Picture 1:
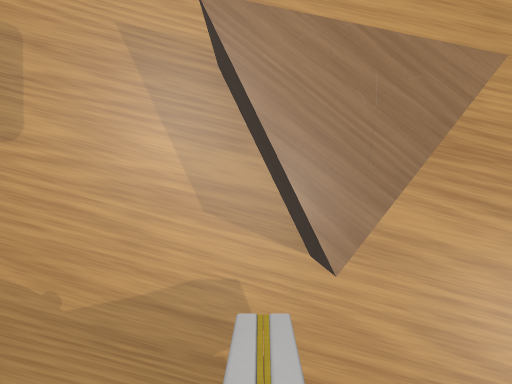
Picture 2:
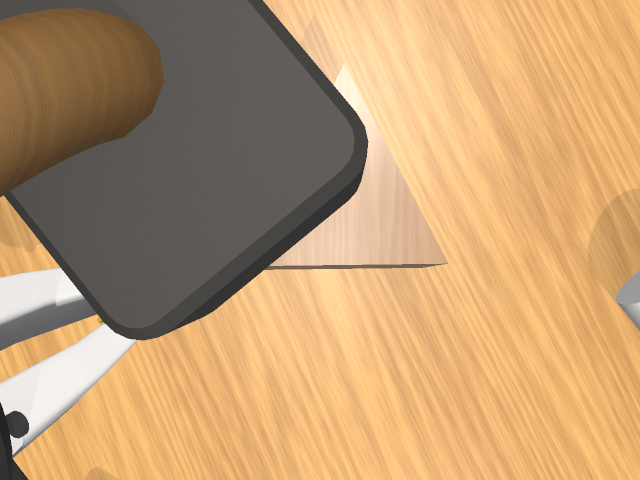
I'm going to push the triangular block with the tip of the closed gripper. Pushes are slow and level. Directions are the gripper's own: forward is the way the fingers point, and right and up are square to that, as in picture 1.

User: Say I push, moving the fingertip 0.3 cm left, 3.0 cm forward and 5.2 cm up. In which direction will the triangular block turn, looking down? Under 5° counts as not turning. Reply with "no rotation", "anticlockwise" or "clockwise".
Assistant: clockwise

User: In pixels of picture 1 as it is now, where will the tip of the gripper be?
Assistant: (252, 121)

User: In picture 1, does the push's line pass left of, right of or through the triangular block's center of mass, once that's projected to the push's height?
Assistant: Left of it

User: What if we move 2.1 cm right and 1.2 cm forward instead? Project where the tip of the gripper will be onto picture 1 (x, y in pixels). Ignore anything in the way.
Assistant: (334, 305)

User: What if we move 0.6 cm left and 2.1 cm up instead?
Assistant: (239, 277)
